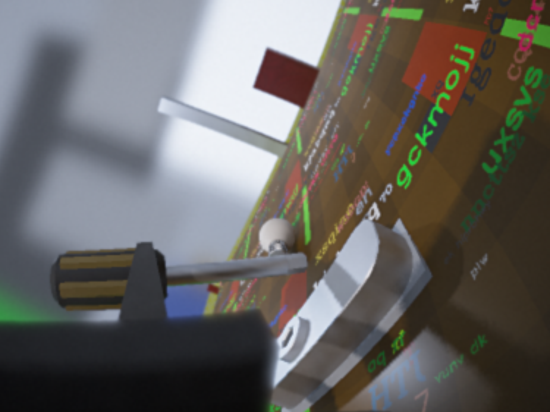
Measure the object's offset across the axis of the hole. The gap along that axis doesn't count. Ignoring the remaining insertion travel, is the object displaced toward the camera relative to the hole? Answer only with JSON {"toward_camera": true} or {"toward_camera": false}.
{"toward_camera": false}
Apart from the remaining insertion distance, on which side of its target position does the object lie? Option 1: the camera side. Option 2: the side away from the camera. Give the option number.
2
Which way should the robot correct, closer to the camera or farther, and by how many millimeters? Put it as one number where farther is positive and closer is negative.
-13 mm
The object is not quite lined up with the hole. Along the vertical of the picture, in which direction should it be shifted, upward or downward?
Downward
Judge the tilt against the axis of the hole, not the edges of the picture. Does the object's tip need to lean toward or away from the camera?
It needs to lean toward the camera.
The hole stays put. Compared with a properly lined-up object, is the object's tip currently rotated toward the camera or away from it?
The tip is rotated 8.9° away from the camera.
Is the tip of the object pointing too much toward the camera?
No
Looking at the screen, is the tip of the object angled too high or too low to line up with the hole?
Too high
